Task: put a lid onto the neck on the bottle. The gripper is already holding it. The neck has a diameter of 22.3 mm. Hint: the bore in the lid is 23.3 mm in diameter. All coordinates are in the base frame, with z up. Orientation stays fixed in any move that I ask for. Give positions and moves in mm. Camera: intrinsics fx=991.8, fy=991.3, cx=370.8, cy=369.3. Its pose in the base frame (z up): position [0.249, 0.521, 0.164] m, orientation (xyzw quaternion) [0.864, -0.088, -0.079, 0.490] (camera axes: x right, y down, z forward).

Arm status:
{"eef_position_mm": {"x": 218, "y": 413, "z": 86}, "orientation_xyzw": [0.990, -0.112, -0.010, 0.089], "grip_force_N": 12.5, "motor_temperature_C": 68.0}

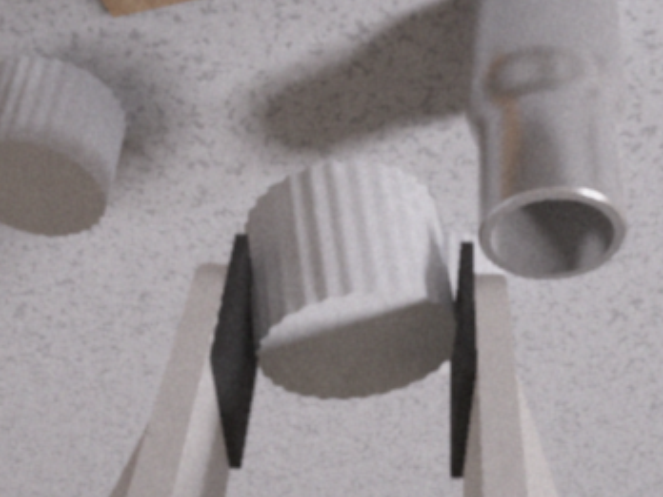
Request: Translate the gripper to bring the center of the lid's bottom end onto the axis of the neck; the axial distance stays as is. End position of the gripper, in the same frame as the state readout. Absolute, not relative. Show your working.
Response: Now at {"x": 218, "y": 413, "z": 86}
Move by {"x": 29, "y": -14, "z": 0}
x: 218 + 29 = 247
y: 413 - 14 = 399
z: 86 + 0 = 86
Answer: {"x": 247, "y": 399, "z": 86}

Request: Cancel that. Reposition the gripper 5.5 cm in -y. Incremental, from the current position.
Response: {"x": 0, "y": -55, "z": 0}
